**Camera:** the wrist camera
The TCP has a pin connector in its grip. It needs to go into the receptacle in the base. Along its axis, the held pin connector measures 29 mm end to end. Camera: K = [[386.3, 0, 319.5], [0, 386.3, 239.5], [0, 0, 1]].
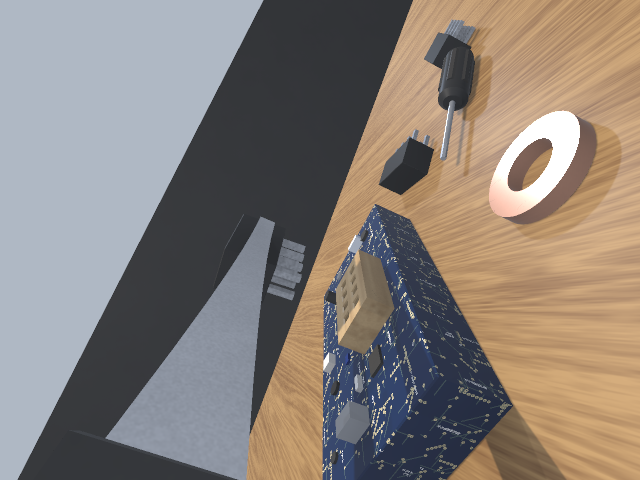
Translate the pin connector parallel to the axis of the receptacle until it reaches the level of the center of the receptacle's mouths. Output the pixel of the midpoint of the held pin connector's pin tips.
(349, 292)
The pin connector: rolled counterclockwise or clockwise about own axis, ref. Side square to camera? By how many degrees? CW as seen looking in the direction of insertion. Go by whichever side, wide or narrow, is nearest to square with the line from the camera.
29° clockwise
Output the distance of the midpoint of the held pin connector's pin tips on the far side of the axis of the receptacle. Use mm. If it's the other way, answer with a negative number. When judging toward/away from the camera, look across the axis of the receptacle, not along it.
1
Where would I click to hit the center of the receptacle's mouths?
(349, 292)
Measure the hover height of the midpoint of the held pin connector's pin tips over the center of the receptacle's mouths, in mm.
22
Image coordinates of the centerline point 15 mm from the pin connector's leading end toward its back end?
(263, 259)
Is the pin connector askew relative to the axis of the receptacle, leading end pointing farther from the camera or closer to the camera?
Closer
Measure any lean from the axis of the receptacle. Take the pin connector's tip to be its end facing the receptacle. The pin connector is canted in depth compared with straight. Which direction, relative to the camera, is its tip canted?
Toward the camera
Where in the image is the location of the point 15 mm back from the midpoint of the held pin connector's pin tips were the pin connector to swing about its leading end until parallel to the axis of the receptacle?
(264, 257)
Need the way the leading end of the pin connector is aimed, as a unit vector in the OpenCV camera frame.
[0.94, 0.33, 0.13]
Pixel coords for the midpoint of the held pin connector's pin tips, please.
(299, 271)
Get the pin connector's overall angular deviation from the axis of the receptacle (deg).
4
